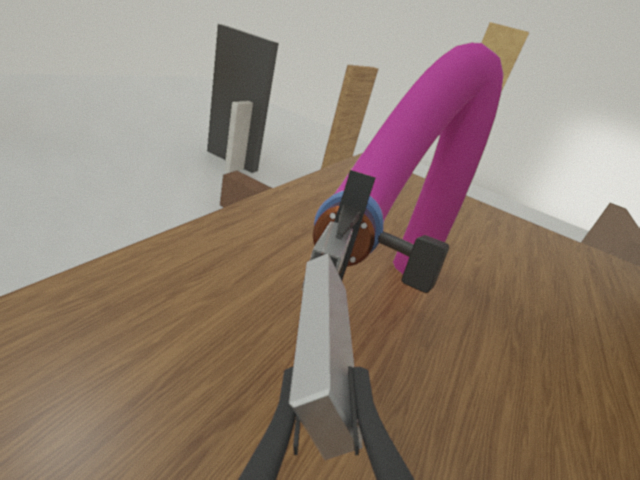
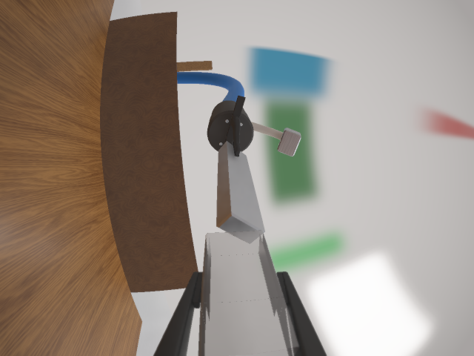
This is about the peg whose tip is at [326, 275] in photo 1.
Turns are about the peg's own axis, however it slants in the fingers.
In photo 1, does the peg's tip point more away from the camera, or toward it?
away
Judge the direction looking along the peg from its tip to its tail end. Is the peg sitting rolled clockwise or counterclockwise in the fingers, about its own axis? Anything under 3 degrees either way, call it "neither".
clockwise
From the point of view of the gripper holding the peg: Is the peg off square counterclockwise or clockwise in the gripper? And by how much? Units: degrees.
counterclockwise, 24.3 degrees
